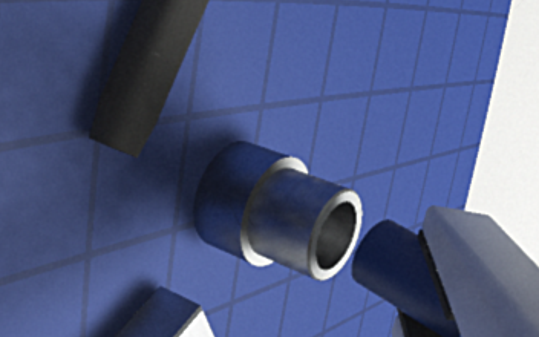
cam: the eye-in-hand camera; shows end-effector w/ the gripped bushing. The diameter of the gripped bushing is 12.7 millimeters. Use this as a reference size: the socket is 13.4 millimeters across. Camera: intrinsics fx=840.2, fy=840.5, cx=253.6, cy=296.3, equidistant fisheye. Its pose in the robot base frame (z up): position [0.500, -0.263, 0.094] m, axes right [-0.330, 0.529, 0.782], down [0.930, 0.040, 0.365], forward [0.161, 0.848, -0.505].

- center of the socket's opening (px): [336, 236]
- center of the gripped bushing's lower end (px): [375, 251]
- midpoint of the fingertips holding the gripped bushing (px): [439, 273]
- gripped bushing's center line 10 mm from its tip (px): [419, 278]
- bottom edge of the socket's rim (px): [323, 270]
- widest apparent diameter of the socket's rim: 73 px
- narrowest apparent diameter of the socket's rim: 33 px
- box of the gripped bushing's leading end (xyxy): [351, 219, 397, 283]
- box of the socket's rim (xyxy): [315, 201, 356, 270]
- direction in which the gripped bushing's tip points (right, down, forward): [-0.69, -0.47, 0.55]
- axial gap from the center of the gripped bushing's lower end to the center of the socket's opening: 8.3 mm
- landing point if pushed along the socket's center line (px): [336, 236]
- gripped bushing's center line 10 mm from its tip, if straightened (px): [424, 271]
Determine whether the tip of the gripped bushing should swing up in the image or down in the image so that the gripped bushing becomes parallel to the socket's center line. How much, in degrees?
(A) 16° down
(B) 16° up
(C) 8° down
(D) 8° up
C
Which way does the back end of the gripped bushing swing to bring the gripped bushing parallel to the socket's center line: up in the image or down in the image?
up
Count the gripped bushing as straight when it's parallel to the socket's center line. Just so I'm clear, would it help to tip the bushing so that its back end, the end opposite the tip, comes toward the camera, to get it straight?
No
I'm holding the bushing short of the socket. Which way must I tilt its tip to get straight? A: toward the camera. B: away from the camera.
A
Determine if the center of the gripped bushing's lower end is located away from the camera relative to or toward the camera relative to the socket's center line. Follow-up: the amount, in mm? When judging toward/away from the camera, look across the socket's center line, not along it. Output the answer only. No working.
toward, 0.2 mm
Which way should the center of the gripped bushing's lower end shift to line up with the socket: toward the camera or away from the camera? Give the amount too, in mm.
away, 0.2 mm
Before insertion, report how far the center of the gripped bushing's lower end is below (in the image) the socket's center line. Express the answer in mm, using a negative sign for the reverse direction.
0.1
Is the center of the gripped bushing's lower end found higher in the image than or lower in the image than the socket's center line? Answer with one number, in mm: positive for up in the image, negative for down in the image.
-0.1
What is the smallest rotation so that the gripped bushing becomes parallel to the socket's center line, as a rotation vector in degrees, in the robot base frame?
[-5, -7, 0]
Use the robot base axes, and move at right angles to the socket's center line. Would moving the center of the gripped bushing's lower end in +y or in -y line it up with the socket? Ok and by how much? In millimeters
+y, 0.2 mm
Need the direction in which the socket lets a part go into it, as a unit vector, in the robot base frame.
[0.00, 0.00, -1.00]
